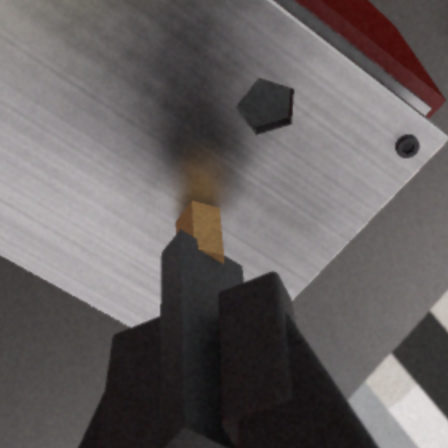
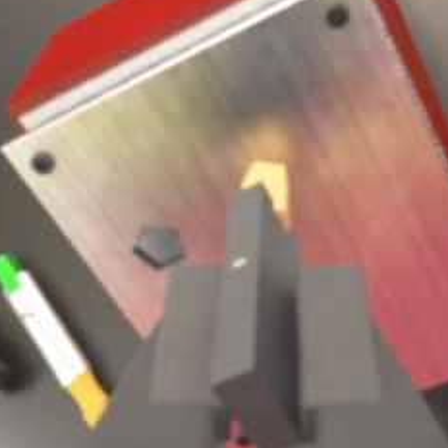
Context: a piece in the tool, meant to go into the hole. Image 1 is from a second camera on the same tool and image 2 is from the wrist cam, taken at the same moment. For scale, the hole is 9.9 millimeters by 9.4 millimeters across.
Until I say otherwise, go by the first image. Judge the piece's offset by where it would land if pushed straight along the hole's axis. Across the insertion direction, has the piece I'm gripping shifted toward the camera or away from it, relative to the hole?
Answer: It has shifted away from the camera.

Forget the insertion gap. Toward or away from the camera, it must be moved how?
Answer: Toward the camera

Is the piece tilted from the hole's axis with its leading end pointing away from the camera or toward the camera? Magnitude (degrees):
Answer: 0 degrees
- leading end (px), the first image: [199, 219]
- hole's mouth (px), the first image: [267, 106]
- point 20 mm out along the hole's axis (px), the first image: [278, 158]
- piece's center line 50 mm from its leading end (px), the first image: [210, 402]
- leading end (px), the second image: [266, 180]
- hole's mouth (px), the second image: [159, 248]
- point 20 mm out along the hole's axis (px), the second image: [146, 310]
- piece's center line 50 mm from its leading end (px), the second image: [260, 357]
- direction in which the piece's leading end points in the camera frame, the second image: [0.02, -0.53, 0.85]
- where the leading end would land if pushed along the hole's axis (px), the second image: [266, 179]
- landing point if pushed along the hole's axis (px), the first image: [199, 218]

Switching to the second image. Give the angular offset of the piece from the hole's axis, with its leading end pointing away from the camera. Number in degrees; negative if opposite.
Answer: 0

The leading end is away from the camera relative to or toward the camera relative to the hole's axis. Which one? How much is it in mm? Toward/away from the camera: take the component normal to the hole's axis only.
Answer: toward, 17.4 mm

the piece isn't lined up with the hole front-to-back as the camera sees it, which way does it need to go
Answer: back, away from the camera
